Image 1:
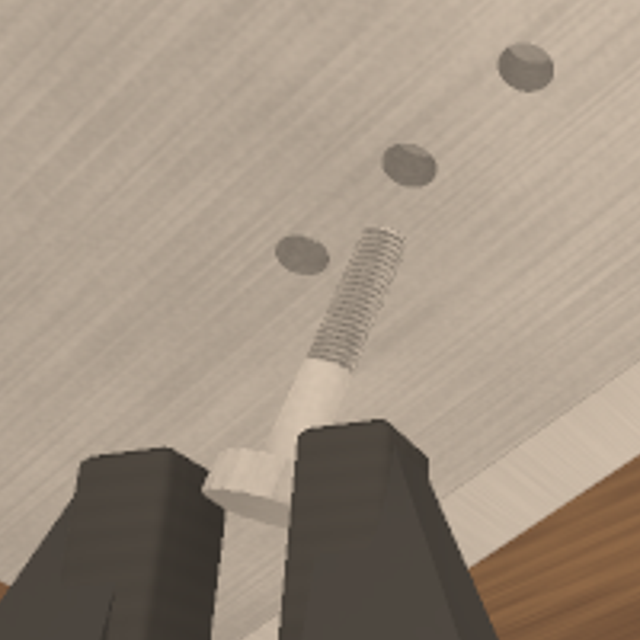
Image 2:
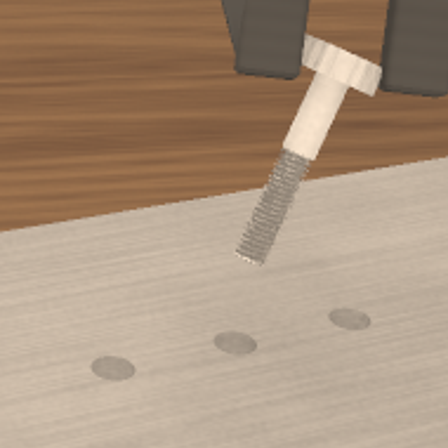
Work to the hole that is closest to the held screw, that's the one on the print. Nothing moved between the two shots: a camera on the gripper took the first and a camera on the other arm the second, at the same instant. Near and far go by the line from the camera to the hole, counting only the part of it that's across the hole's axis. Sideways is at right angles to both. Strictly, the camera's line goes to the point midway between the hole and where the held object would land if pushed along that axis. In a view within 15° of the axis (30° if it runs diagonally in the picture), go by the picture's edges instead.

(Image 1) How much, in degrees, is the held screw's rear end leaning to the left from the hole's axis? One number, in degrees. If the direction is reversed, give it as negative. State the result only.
3
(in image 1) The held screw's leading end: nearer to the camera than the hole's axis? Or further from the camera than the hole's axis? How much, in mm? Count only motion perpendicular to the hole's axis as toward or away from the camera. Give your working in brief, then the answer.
Image 1: tip at [386, 236], hole at [409, 165]
Image 2: tip at [248, 259], hole at [235, 342]
Let g be the gap along the axis, d the offset away from image 1's camera, and s the offset to the right in image 1
s ≈ 0.2 mm
In image 1 it looks 6.6 mm out along the axis: 0.57 g + 0.82 d = 6.6
In image 2 it looks 9.5 mm out along the axis: 0.85 g + 0.45 d + 0.27 s = 9.5
Solving: g = 10.8 mm, d = 0.5 mm
Answer: 0.5 mm further
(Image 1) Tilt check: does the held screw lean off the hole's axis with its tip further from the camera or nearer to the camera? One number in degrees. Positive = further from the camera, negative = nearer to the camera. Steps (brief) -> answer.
If it were straight, the held screw would be seen about 38° from end-on
It's seen about 66° from end-on
Its rear end leans 66 - 38 = 28° further from the camera, so its tip points nearer to the camera
Answer: -28
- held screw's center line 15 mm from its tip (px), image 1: [318, 390]
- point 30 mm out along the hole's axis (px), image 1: [330, 379]
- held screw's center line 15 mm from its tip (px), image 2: [305, 137]
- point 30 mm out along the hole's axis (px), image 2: [269, 105]
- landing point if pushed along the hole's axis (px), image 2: [236, 340]
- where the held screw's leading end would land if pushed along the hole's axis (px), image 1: [409, 171]
